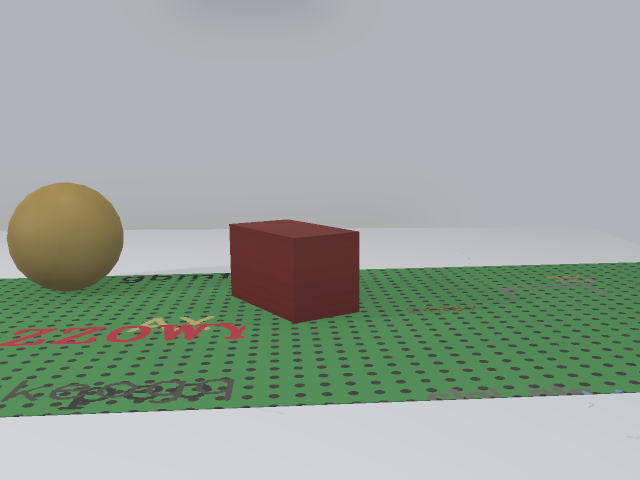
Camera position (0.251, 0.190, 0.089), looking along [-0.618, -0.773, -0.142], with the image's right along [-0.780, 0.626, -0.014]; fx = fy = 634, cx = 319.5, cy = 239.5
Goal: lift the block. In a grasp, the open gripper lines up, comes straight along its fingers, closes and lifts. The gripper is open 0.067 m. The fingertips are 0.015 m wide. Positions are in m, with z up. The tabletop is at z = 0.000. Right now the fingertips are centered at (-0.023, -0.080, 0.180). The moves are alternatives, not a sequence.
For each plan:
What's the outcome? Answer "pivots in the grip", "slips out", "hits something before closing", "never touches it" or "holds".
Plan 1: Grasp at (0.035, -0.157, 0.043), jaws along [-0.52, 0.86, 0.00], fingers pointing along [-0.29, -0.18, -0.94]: hits something before closing
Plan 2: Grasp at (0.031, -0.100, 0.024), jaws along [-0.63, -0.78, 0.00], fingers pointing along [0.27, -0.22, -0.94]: hits something before closing
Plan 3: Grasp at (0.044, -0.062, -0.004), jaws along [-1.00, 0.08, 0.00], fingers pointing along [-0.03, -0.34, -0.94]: hits something before closing
